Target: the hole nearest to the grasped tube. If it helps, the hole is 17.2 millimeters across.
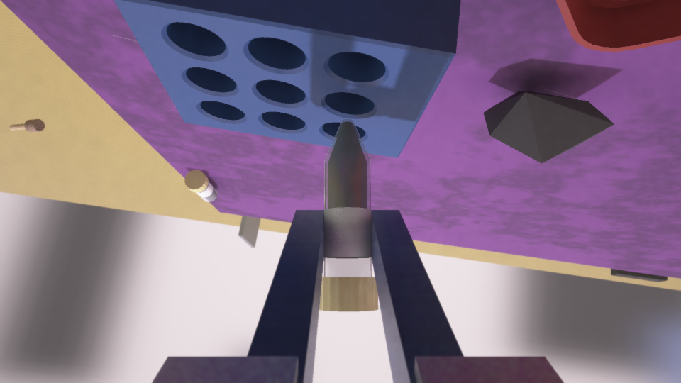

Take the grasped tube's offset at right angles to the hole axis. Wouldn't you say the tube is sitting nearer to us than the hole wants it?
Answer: No
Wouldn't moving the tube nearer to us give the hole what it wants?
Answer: Yes
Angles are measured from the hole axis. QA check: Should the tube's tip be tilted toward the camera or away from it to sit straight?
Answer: The tip should be tilted 6° away from the camera.
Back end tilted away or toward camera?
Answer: away
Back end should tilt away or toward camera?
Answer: toward
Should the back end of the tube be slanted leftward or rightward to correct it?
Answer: It should be slanted leftward.
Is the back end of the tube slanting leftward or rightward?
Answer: It slants rightward.
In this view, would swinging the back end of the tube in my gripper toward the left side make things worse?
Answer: No
